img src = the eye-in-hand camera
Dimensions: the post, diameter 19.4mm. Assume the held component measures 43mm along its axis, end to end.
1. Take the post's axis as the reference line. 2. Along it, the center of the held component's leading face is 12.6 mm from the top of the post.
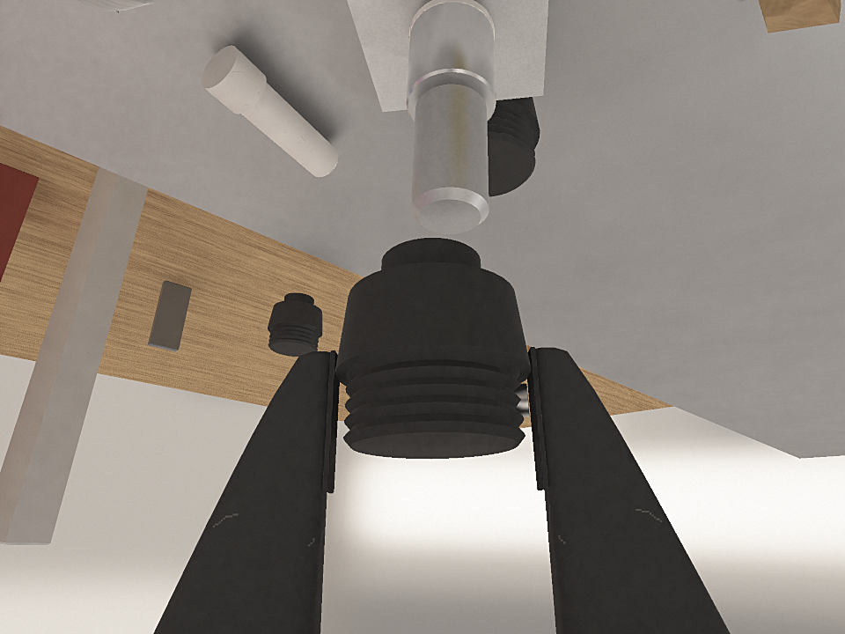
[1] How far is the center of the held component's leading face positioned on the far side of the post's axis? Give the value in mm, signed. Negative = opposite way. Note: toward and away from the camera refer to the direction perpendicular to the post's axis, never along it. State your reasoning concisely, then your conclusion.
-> Leading end at (430, 262), post at (449, 217)
Gap along the axis ≈ 12.6 mm
Pushed straight on, it lands at (432, 217)
Its miss has a component of 0.0 px to the far side
Scale that way ≈ 2.26 px/mm
Offset = 0.0 / 2.26 = 0.0 mm
So: 0.0
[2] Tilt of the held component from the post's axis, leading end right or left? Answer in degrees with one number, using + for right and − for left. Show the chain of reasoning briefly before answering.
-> Leading end at (430, 262)
30 mm back along its center line: (433, 385)
If it were straight, that would be at (427, 385)
The difference has a component of 5.5 px right
At about 4.63 px/mm, that's 5.5 / 4.63 = 1.2 mm
Its tail end leans asin(1.2 / 30) = 2° that way, so its leading end points left
So: -2
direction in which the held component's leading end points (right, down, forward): [-0.01, -0.92, 0.38]
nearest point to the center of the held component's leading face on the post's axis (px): (449, 263)
